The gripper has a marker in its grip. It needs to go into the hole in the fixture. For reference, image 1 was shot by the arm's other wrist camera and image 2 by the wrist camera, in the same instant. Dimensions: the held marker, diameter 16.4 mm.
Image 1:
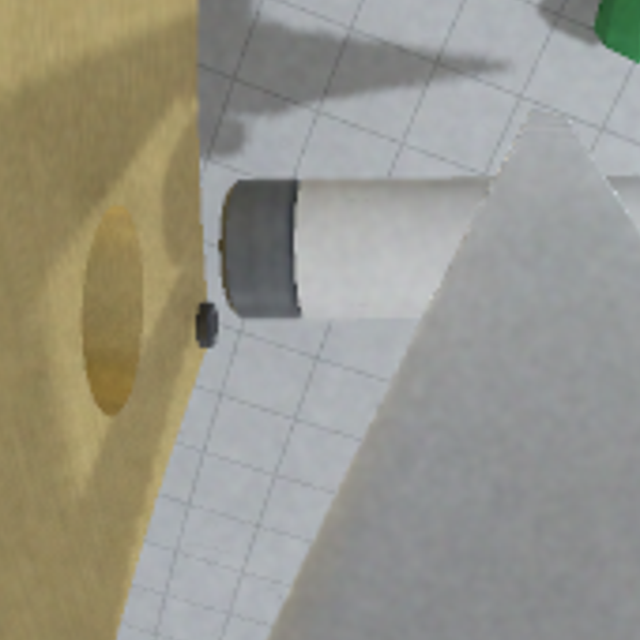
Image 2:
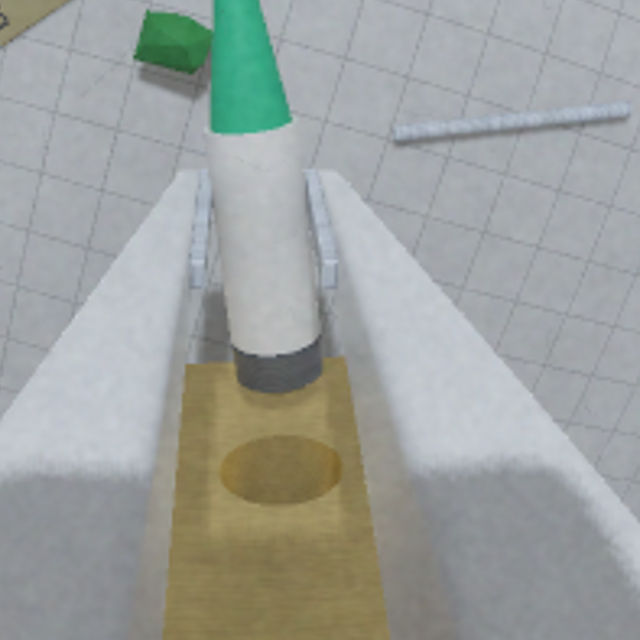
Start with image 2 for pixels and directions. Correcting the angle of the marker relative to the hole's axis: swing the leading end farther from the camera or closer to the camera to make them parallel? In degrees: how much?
1° closer
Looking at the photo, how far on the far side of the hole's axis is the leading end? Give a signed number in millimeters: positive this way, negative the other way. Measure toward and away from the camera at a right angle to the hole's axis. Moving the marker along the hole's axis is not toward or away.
17
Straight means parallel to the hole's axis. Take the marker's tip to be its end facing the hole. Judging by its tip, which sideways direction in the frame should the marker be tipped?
Left
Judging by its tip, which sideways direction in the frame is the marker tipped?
Right
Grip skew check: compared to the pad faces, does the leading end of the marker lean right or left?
Right
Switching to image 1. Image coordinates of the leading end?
(233, 249)
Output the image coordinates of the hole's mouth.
(115, 310)
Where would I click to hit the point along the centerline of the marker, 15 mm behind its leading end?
(358, 248)
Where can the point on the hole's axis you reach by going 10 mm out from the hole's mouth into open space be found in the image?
(207, 316)
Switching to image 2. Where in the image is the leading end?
(280, 374)
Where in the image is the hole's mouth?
(281, 468)
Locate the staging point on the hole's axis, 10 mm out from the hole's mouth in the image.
(279, 420)
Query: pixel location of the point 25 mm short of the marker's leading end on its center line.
(265, 251)
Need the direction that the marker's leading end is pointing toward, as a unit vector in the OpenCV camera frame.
[0.12, 0.96, 0.25]
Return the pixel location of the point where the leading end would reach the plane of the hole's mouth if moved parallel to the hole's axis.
(282, 418)
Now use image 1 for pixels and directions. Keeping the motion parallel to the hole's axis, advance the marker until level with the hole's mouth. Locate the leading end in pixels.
(156, 245)
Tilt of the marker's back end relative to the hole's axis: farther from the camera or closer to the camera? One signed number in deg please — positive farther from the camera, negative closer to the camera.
-2
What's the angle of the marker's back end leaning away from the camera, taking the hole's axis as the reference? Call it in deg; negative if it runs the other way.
-2
